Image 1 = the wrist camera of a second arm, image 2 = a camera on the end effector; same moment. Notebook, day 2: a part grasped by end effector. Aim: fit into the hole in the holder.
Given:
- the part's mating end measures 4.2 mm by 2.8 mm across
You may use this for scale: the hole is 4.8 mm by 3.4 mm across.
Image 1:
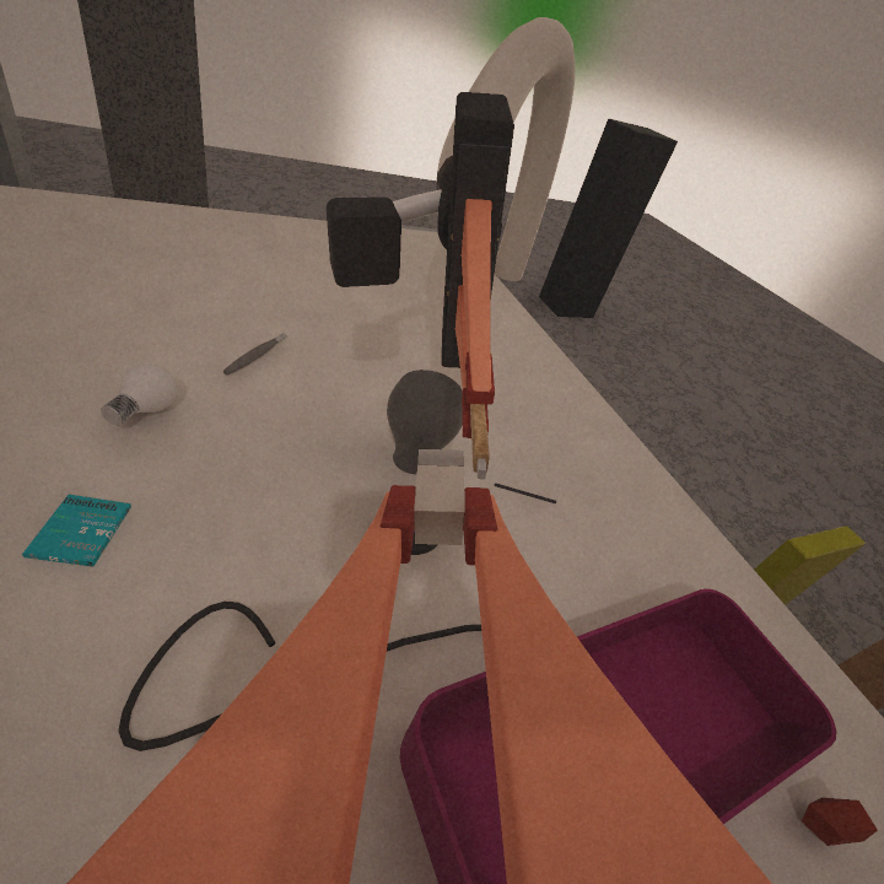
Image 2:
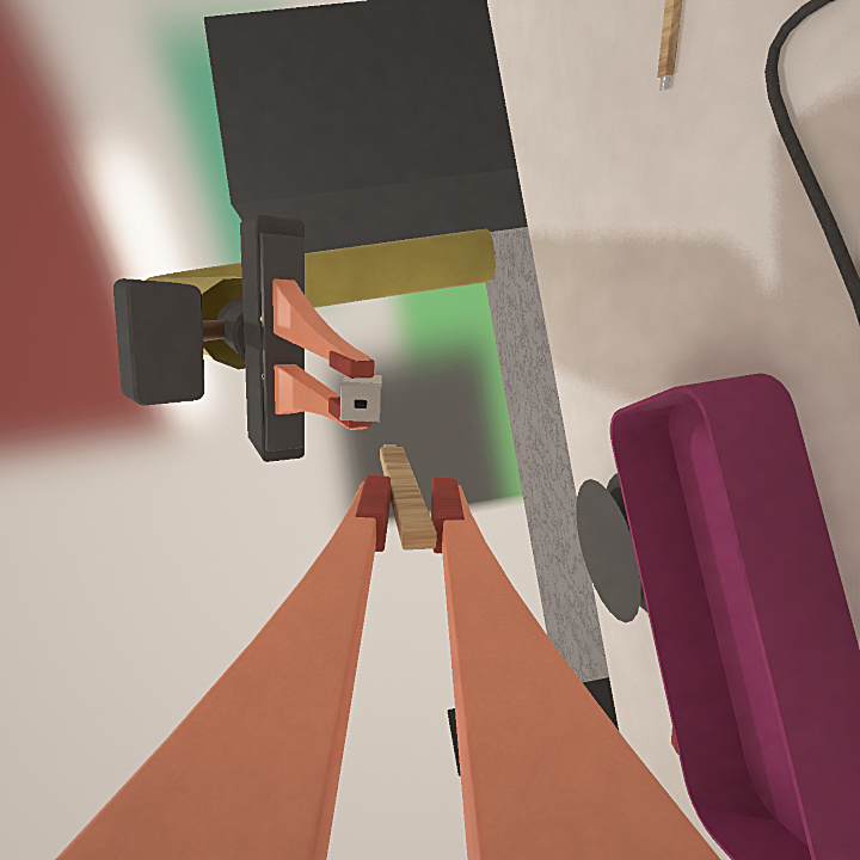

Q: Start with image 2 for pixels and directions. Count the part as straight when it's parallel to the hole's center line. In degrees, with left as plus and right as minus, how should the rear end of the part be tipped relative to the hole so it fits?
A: +6°
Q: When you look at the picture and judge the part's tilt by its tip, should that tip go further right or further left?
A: The tip should go further right.
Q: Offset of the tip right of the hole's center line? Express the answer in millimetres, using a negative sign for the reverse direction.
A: 11.9
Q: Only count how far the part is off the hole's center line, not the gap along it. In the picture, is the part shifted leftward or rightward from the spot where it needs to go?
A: It's shifted rightward.
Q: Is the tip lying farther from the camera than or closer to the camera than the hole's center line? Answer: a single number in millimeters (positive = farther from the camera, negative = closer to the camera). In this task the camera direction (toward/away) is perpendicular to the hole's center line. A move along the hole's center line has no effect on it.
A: 13.6
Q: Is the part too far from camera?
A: Yes
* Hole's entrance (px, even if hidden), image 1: (440, 466)
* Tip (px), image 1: (481, 474)
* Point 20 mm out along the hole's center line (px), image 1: (442, 423)
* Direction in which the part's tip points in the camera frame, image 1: [-0.02, 0.60, -0.80]
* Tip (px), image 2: (389, 447)
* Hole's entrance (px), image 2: (360, 404)
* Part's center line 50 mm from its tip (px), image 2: (410, 510)
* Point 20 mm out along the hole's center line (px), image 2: (357, 419)
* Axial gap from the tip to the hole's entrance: 7.8 mm
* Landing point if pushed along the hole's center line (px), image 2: (389, 441)
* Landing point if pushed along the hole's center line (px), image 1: (482, 492)
